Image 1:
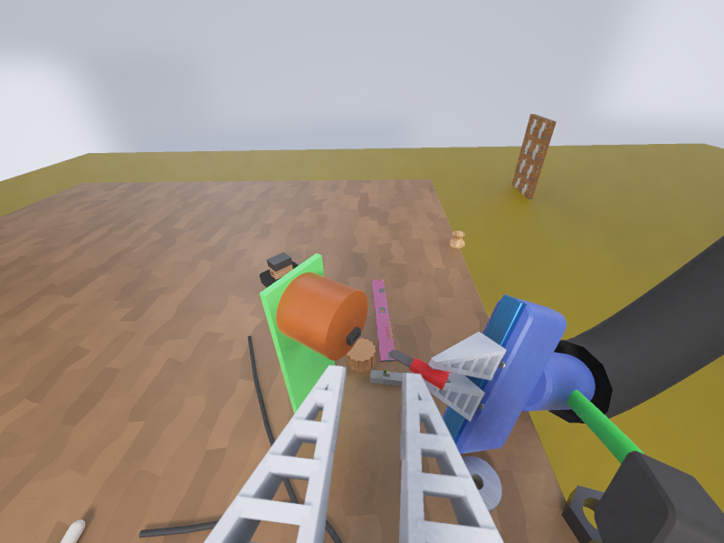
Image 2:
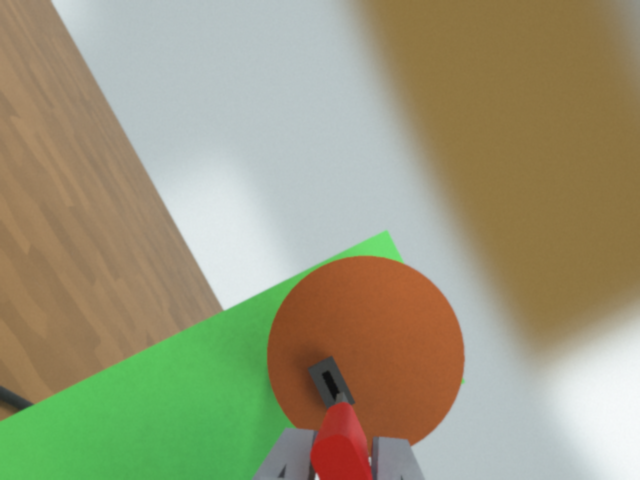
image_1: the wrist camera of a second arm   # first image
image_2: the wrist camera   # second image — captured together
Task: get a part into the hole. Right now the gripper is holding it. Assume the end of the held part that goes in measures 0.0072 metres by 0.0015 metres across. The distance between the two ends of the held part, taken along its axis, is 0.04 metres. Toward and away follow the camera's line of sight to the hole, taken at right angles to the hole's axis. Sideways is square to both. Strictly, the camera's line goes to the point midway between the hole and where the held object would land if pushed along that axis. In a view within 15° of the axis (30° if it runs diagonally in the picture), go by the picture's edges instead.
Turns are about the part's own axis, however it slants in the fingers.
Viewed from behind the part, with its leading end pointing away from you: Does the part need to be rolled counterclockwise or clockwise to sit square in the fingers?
Clockwise
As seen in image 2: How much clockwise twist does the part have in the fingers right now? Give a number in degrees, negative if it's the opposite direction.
-29
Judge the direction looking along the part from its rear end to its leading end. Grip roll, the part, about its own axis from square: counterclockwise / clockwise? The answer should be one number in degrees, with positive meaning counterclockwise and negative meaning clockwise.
29
